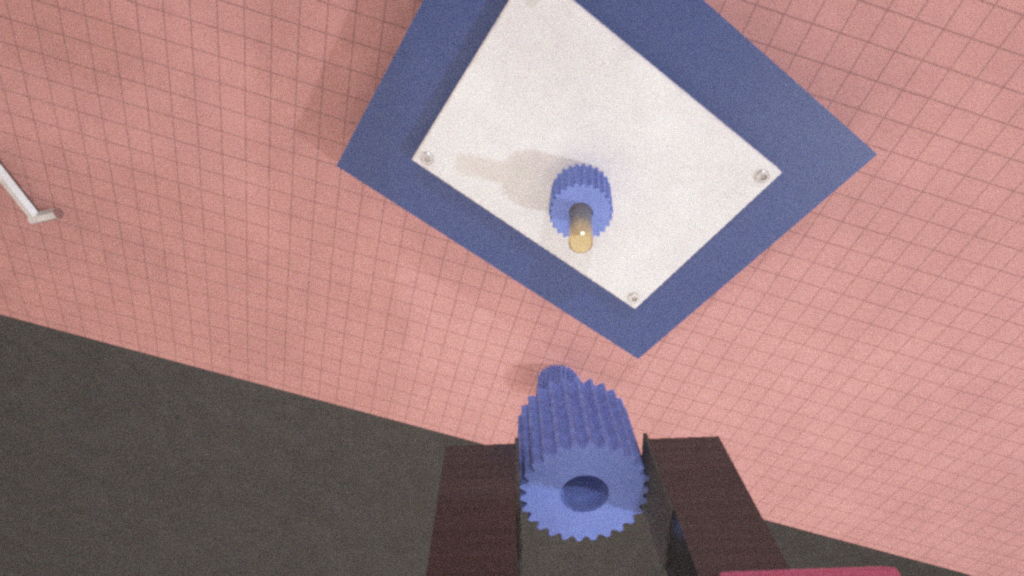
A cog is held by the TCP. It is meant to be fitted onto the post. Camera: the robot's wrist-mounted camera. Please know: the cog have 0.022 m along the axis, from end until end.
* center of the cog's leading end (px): [572, 423]
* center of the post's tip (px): [580, 243]
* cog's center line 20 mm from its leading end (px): [583, 487]
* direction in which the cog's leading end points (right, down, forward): [-0.01, -0.41, 0.91]
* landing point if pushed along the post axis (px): [575, 243]
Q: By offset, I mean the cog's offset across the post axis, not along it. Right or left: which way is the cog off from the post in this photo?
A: It's off to the left.
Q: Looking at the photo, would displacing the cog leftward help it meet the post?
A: No
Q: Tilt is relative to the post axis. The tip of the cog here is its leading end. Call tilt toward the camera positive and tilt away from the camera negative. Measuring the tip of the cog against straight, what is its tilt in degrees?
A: -9°
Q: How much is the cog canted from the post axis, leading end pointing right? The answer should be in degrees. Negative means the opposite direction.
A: -7
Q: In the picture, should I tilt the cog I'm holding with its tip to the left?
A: No
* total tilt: 11 degrees
